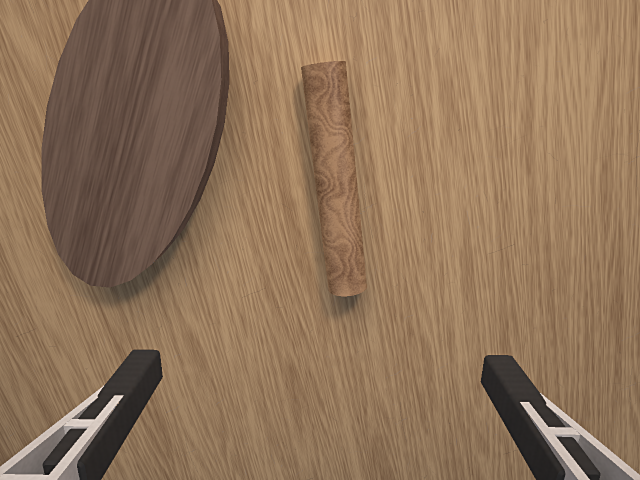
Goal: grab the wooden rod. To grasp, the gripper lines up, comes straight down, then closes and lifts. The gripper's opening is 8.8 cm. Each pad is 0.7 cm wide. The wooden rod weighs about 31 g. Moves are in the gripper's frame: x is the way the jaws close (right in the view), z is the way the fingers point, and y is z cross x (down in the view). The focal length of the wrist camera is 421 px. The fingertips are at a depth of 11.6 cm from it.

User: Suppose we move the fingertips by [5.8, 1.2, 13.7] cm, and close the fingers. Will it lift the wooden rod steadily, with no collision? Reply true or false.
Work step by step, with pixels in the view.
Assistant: Open fingertips: [347, 248] and [496, 250]
Their height above the table: 0.6 cm
Way in: a finger hits the wooden rod at [343, 250].
Answer: false

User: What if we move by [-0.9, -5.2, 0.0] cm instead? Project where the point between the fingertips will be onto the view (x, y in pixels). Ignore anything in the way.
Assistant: [286, 178]

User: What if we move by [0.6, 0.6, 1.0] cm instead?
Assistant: [342, 366]

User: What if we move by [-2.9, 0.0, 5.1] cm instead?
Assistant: [247, 288]
